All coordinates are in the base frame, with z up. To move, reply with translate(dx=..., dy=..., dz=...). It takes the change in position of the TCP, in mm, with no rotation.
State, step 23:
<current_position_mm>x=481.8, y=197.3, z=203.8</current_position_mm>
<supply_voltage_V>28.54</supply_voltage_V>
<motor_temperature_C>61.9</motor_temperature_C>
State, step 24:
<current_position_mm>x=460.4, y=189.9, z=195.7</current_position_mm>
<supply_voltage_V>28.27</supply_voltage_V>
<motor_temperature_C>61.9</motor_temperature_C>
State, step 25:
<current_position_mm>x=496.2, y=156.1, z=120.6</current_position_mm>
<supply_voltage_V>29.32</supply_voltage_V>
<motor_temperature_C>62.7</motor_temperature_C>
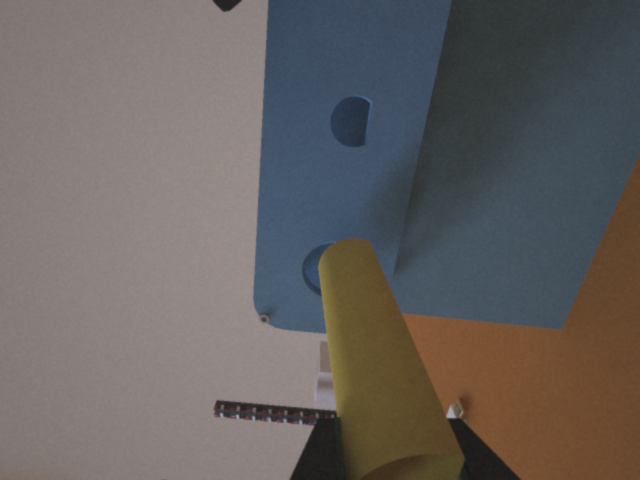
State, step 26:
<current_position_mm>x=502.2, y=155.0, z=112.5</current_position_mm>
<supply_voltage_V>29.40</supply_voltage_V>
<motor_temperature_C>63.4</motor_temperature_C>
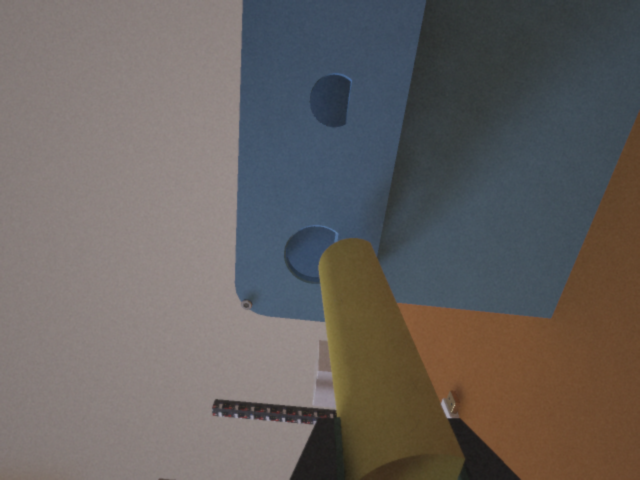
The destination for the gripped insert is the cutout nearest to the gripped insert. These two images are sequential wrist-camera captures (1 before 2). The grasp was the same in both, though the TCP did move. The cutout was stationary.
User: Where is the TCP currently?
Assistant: x=502.2, y=155.0, z=112.5

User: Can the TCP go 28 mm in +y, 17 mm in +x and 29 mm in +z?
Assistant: translate(dx=17.0, dy=28.0, dz=29.0)
